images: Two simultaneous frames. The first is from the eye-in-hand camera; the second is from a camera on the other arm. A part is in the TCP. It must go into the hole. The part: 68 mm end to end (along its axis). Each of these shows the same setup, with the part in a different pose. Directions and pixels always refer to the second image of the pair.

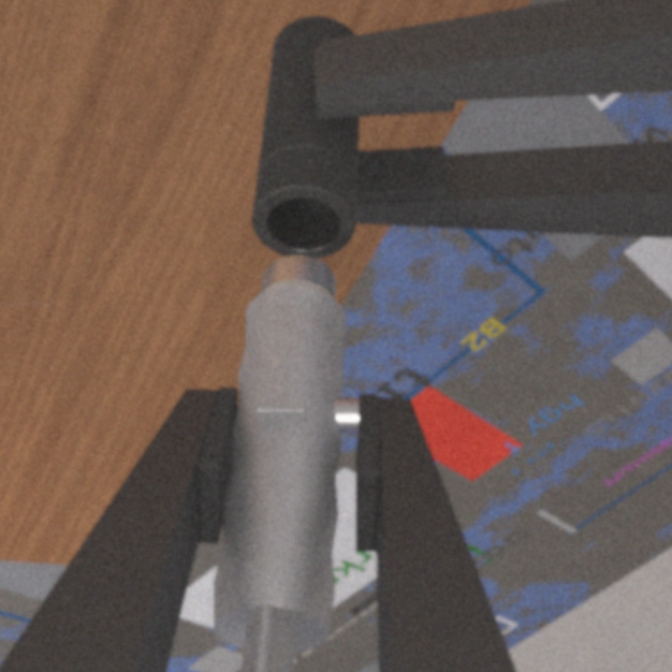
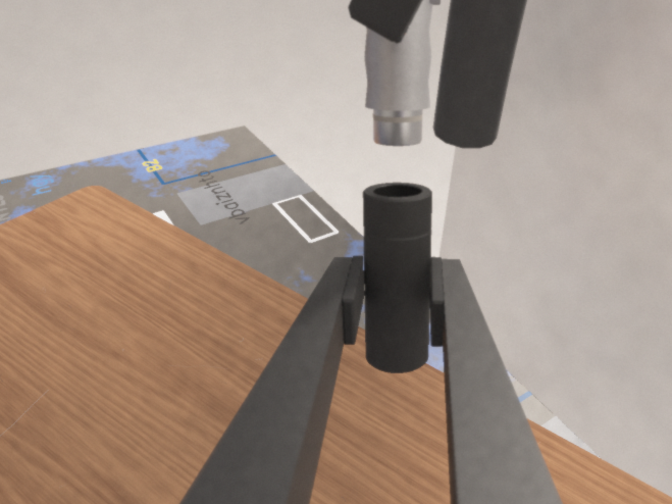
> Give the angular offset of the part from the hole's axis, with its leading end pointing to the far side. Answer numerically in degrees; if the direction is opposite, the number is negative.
0

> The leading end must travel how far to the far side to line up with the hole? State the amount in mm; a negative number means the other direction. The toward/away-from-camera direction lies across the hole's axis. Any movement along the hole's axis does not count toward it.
0.0

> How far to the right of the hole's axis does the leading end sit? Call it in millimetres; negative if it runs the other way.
0.0
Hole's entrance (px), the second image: (397, 190)
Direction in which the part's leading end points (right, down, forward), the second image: [0.00, 0.94, 0.33]

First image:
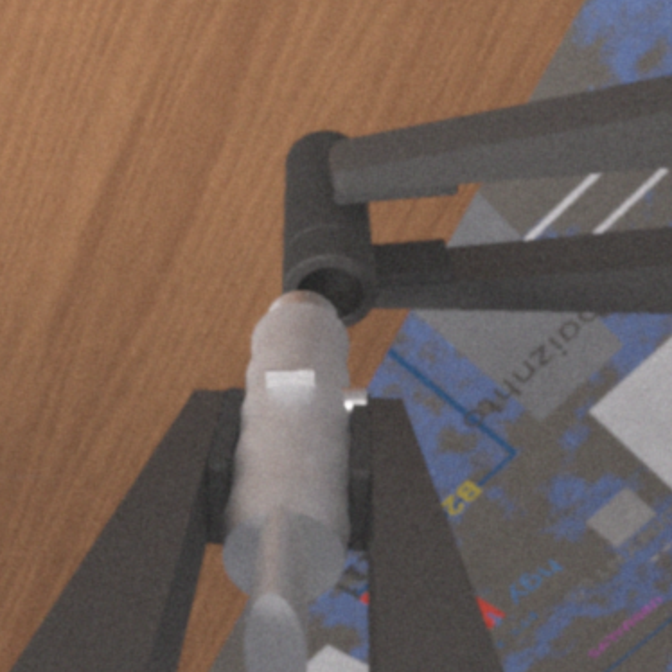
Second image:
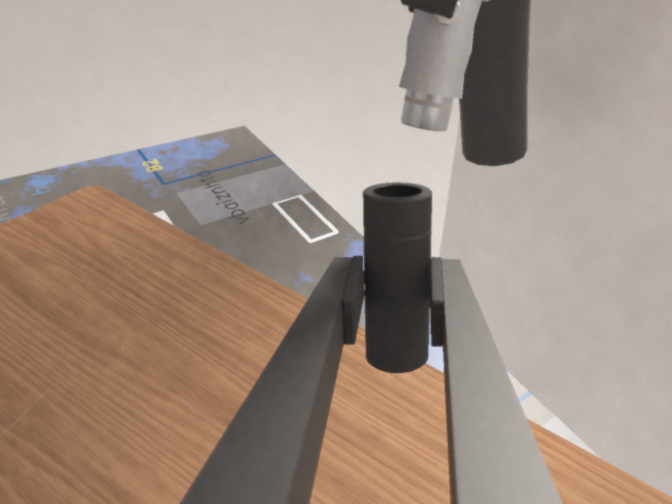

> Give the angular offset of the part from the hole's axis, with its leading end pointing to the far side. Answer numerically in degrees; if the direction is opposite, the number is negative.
-1

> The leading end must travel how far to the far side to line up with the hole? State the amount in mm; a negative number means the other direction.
-4.0

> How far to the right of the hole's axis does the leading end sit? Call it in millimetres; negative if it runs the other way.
+5.8
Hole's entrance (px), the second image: (397, 190)
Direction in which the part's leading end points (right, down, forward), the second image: [-0.18, 0.94, 0.31]

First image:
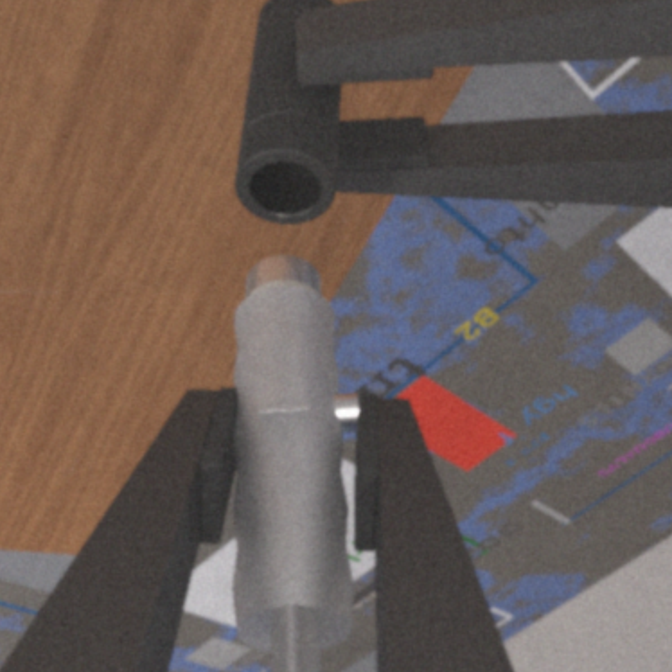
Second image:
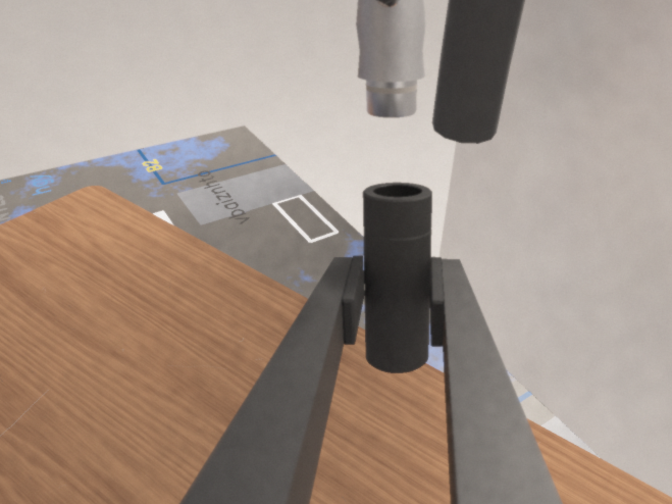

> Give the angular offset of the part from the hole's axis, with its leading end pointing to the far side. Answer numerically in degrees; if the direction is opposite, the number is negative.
+5

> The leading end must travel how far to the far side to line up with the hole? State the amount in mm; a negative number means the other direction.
+0.8

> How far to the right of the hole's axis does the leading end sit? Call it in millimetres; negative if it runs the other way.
-1.4
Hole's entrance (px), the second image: (397, 190)
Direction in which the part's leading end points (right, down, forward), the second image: [0.00, 0.91, 0.42]
